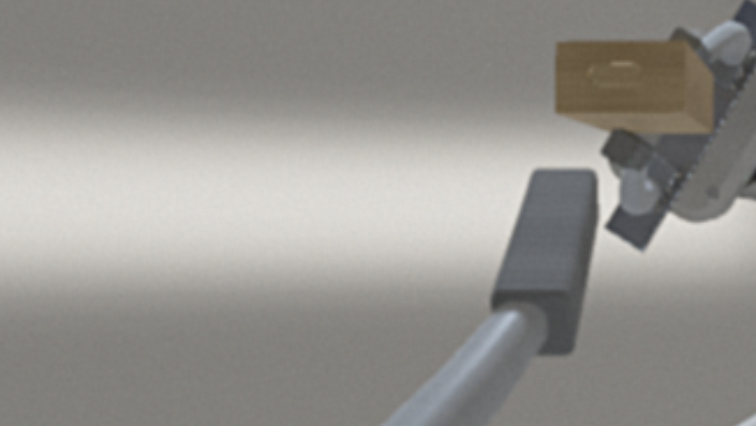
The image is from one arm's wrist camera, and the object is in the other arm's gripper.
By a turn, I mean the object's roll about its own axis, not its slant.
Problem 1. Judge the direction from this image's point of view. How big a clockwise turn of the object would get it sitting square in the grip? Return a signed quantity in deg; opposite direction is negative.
32

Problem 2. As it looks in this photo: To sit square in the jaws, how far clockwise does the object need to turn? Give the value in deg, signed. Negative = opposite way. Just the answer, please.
32

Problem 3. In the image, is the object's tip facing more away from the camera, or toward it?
toward
